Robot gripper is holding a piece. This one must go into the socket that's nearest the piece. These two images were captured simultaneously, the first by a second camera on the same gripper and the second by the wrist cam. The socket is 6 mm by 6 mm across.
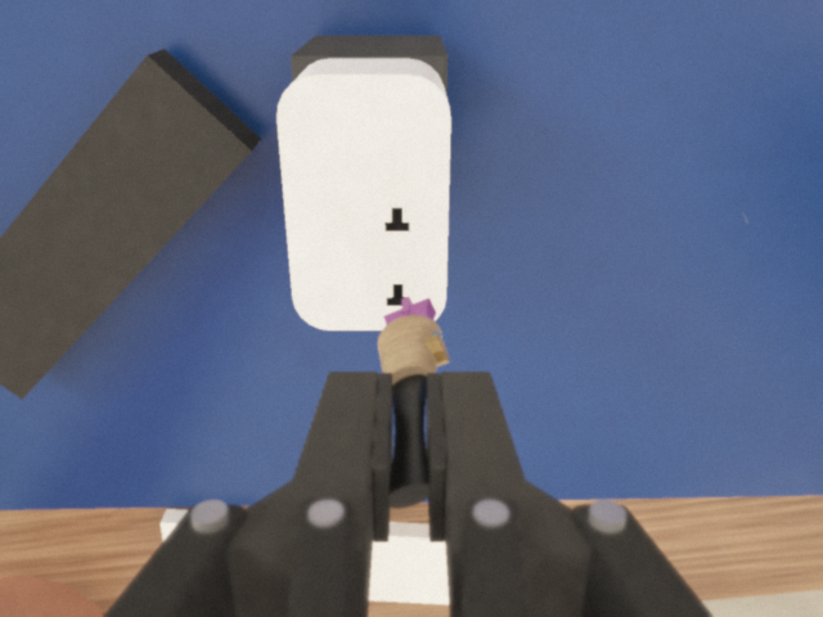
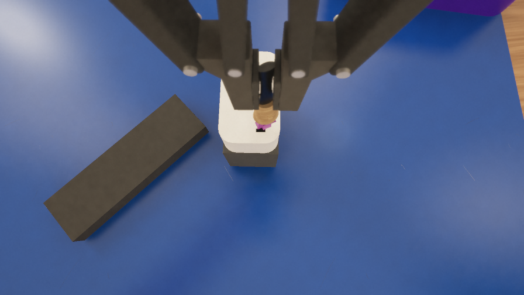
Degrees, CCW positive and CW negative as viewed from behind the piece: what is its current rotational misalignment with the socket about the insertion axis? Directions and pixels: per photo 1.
24°
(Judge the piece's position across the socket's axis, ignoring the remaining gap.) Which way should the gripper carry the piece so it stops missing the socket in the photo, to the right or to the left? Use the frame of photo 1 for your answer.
It should carry it to the left.
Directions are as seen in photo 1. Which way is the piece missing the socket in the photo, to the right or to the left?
It's missing it to the right.
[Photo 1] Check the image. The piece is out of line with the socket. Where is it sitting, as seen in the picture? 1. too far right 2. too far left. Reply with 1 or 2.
1
